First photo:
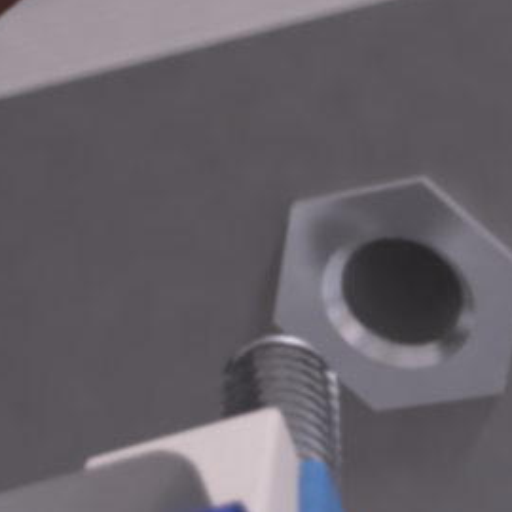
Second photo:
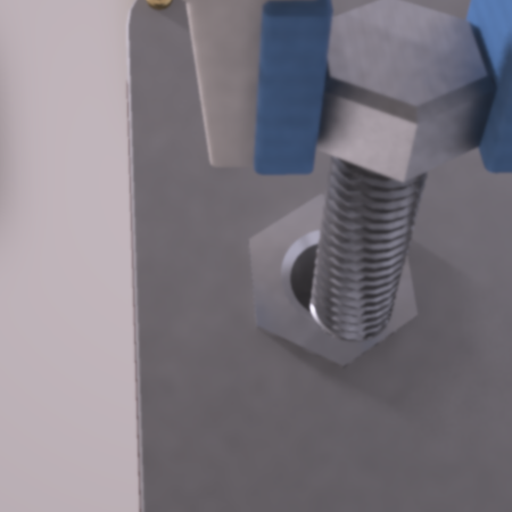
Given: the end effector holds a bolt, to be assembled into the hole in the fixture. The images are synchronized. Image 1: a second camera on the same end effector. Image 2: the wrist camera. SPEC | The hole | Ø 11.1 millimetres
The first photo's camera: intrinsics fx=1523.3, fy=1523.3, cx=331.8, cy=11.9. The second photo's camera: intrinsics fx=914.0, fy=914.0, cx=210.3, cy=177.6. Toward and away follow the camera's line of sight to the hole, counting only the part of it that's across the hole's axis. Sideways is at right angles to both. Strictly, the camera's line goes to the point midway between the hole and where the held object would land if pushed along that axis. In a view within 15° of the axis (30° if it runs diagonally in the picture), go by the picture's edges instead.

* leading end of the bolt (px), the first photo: (279, 383)
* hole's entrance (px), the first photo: (397, 300)
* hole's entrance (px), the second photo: (331, 276)
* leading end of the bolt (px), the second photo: (350, 309)
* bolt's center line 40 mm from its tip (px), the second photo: (401, 47)
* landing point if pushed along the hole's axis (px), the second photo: (340, 333)
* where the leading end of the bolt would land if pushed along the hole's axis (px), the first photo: (315, 315)
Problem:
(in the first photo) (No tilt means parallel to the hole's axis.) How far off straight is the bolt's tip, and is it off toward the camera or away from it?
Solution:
10.7°, away from the camera
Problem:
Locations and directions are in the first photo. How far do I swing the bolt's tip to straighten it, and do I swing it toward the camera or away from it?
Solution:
10.7°, toward the camera
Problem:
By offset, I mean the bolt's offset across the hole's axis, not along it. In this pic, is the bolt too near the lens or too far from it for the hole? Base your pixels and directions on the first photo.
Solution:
Too far
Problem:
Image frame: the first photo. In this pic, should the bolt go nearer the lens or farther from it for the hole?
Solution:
Nearer
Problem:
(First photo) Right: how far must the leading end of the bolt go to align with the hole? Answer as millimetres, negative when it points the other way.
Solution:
+6
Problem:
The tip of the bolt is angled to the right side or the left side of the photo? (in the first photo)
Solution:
It is angled to the left side.
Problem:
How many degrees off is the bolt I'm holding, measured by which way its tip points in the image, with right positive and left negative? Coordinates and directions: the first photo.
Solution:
-14.0°
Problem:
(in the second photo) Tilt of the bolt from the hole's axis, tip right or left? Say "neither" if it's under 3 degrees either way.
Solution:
right
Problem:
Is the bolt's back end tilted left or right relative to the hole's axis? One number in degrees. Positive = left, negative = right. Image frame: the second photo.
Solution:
+6.1
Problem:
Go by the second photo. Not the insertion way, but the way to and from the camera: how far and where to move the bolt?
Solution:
7 mm farther from the camera
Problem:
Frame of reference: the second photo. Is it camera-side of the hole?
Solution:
Yes.
